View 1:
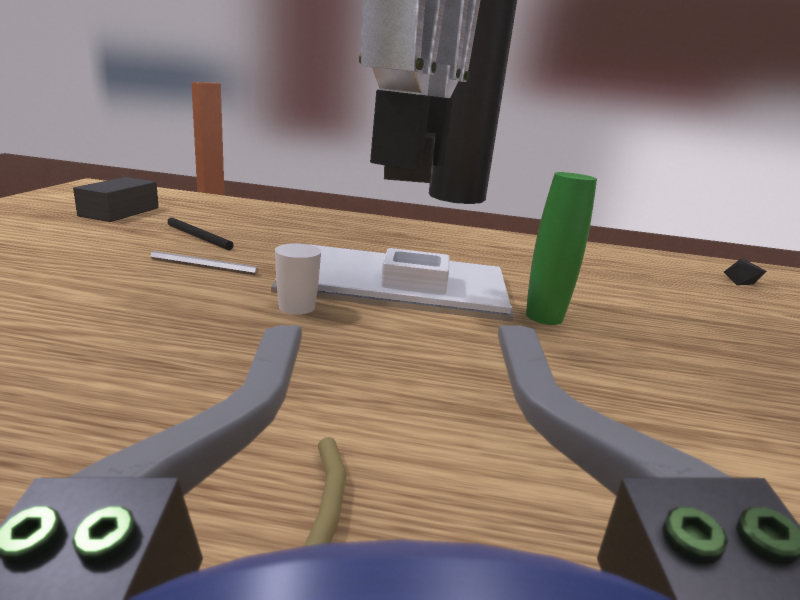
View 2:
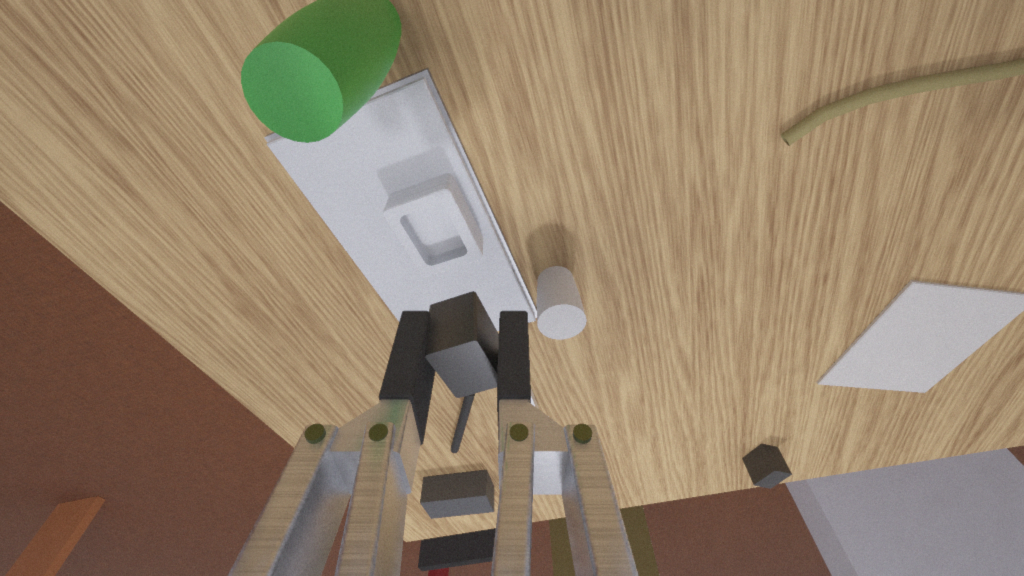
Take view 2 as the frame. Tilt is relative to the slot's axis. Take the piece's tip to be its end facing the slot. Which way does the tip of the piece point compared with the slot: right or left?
Left

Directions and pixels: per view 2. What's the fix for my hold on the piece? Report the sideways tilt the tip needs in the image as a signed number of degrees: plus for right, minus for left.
3°

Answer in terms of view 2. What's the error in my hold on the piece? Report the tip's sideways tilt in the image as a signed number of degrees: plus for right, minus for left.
-3°

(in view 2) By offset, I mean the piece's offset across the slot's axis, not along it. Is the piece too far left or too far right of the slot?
right

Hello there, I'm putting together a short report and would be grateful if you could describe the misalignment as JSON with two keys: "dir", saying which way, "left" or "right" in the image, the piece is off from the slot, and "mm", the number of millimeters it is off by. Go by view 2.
{"dir": "right", "mm": 16}

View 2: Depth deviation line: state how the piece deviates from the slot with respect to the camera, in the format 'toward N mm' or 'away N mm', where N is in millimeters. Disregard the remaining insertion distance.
away 1 mm

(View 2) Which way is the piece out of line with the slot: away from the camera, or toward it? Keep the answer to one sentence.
It is out of line away from the camera.

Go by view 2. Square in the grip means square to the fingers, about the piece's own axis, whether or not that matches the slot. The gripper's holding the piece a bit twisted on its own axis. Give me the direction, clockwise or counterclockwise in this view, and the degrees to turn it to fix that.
Clockwise, 19°

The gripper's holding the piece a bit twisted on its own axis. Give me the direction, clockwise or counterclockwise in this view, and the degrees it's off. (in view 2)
Counterclockwise, 19°

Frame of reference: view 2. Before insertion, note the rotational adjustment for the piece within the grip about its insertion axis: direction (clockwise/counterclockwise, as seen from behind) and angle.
Clockwise, 19°
